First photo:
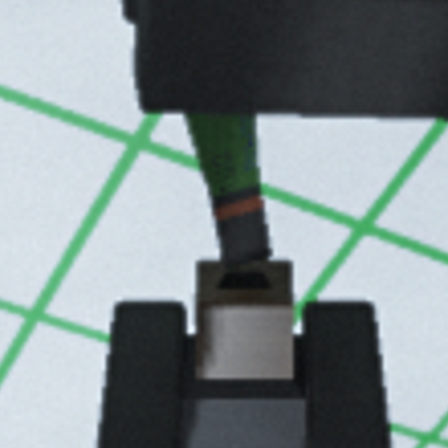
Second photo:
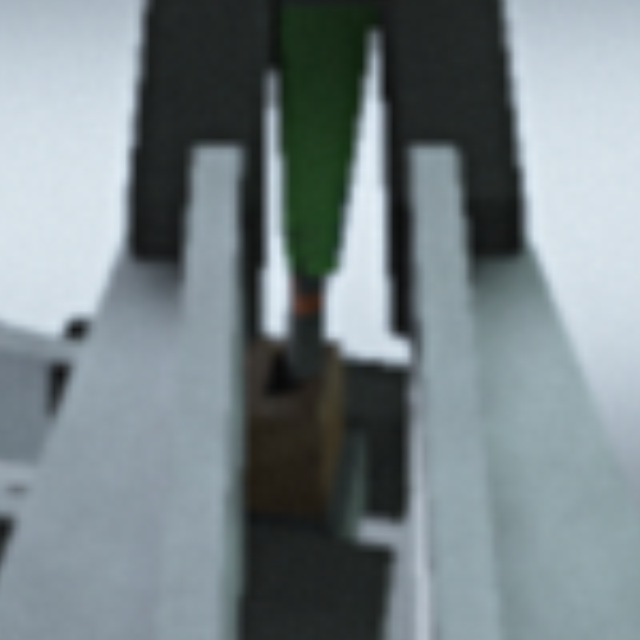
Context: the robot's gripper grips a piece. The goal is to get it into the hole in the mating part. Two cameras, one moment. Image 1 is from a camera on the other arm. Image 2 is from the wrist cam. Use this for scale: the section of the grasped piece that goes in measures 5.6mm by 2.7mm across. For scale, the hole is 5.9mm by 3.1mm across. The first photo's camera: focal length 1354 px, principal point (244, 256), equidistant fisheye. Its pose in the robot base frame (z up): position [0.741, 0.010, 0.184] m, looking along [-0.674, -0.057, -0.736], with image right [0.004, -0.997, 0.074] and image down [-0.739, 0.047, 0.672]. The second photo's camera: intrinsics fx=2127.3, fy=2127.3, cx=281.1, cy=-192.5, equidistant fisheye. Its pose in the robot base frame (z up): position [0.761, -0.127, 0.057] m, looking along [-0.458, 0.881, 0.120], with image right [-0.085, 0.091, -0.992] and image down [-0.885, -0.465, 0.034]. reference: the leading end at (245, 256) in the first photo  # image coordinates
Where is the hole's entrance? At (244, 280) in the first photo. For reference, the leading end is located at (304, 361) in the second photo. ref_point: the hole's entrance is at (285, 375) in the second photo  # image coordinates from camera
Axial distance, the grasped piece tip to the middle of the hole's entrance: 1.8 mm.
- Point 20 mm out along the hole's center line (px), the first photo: (244, 124)
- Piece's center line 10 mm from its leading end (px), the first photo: (230, 179)
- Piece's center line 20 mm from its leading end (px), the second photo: (315, 148)
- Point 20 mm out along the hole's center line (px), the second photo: (276, 184)
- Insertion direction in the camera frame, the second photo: [0.04, 0.89, 0.46]
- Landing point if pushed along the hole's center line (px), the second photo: (305, 378)
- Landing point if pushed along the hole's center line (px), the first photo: (245, 270)
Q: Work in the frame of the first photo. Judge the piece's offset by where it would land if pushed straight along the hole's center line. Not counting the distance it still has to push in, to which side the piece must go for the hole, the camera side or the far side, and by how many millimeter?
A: To the camera side, 2 mm.
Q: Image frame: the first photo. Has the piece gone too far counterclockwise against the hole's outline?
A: Yes
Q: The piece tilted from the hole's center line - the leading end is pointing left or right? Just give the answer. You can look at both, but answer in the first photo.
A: Right
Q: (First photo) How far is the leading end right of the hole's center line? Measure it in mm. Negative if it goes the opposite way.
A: 0
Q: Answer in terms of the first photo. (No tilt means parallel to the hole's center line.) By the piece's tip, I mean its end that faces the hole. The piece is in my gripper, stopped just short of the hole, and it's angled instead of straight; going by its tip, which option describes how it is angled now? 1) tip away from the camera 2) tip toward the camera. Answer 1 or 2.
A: 2
